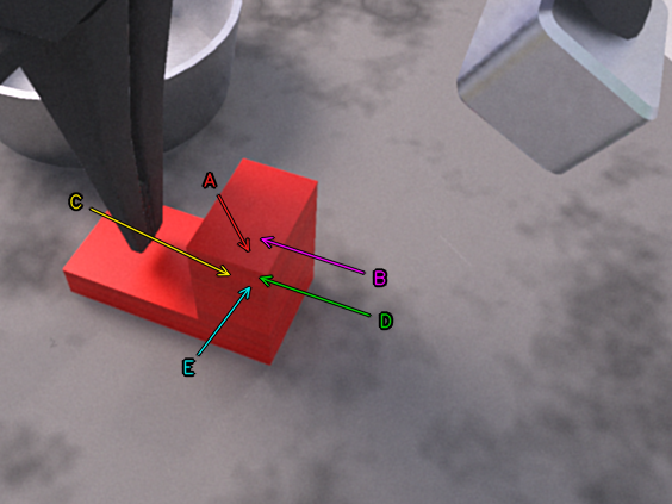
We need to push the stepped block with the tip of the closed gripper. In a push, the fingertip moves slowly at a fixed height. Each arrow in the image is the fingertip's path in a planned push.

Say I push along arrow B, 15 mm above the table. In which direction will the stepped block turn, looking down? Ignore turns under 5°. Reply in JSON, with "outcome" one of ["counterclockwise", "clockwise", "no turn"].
{"outcome": "counterclockwise"}
